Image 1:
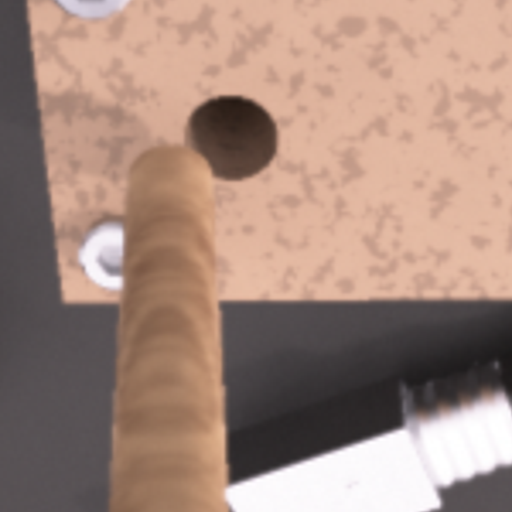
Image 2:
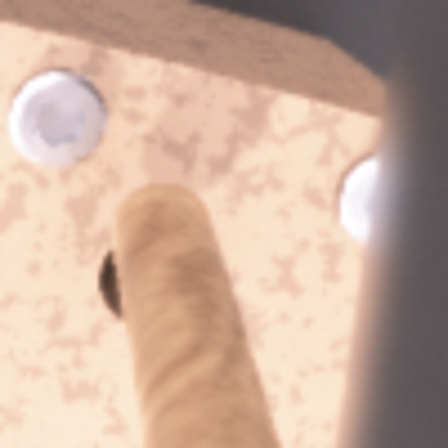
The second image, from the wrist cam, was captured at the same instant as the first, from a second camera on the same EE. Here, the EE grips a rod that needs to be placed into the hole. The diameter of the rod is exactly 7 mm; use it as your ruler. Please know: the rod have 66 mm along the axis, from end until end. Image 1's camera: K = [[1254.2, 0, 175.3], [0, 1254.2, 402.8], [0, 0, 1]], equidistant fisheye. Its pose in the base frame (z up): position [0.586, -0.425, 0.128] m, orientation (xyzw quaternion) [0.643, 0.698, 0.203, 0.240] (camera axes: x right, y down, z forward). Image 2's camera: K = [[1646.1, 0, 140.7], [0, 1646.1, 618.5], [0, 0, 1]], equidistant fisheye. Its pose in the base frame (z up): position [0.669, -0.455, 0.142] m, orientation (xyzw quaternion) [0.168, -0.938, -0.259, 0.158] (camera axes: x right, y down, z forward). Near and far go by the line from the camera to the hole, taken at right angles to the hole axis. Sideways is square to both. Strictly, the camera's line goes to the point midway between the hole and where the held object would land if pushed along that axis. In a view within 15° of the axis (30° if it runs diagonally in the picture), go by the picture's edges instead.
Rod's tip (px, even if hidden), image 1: (169, 177)
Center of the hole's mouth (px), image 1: (231, 138)
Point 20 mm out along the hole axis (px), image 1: (220, 257)
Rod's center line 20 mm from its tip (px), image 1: (169, 335)
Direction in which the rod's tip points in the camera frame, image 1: [0.00, -0.68, 0.73]
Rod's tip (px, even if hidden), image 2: (160, 226)
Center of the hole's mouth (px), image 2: (151, 277)
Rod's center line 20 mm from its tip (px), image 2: (189, 351)
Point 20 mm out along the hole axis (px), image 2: (221, 393)
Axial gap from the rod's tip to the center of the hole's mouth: 3.6 mm
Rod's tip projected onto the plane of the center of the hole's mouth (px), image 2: (149, 209)
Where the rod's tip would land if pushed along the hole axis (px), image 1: (173, 158)

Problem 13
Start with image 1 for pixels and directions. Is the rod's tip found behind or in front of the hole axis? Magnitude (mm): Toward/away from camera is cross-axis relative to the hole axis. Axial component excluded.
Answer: 2.5 mm behind

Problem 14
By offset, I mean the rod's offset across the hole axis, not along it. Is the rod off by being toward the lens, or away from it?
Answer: Away from the lens, 2.5 mm.

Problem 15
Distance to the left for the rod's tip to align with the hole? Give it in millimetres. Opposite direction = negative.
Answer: -4.6

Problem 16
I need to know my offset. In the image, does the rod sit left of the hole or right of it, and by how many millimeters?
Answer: Left of it, 4.6 mm

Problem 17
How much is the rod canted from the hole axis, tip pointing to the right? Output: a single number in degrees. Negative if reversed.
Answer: -5.0

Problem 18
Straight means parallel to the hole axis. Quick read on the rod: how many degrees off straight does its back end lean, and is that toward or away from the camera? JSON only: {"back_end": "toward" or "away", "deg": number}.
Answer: {"back_end": "away", "deg": 6.3}

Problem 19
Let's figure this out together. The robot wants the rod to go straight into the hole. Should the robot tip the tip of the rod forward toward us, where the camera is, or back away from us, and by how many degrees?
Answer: Back away from us, 6.3 degrees.
